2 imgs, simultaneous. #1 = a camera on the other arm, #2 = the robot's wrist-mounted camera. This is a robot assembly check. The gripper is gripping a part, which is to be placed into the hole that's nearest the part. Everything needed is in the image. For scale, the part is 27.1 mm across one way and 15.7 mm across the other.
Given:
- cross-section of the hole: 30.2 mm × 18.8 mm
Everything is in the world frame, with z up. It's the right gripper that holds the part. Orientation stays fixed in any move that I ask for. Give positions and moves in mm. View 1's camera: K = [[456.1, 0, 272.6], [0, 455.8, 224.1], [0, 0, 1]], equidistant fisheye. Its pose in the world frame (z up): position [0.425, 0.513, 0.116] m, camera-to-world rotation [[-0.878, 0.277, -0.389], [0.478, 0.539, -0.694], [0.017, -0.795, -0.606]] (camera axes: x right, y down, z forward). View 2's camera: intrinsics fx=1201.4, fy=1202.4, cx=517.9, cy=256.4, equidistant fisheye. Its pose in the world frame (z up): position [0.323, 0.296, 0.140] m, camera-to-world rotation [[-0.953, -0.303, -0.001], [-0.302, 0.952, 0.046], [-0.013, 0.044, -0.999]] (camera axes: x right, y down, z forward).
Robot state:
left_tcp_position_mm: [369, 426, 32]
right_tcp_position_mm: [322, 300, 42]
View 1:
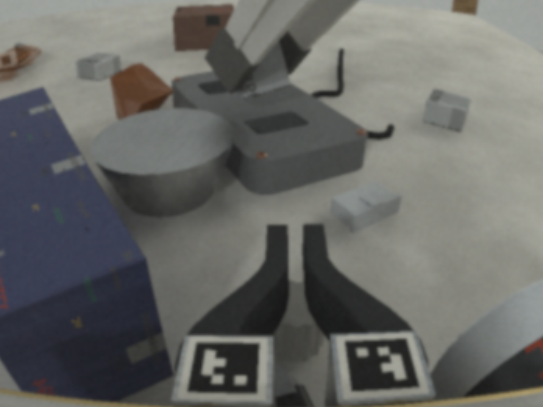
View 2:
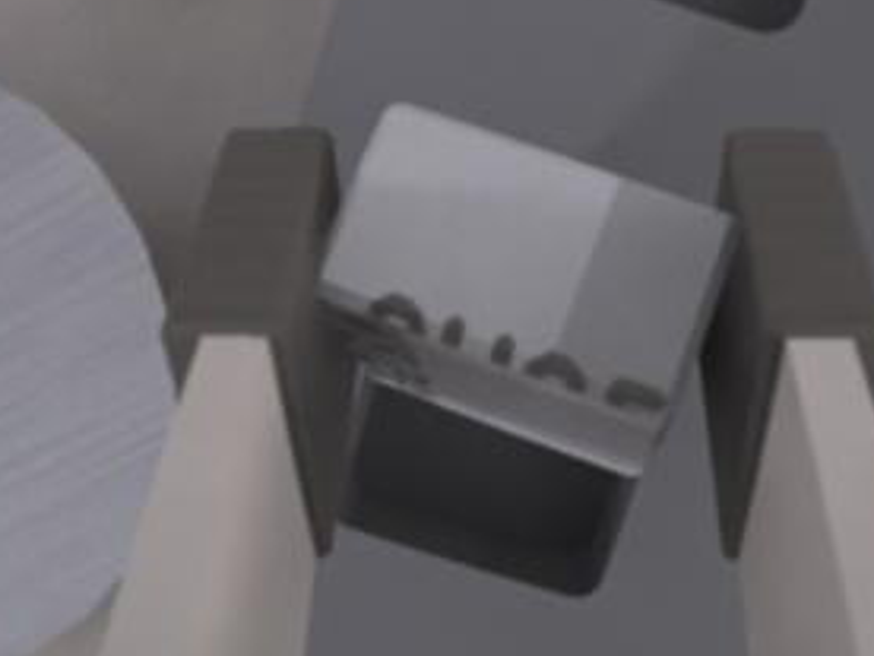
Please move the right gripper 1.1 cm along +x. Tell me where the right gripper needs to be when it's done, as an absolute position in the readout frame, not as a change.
[333, 300, 42]
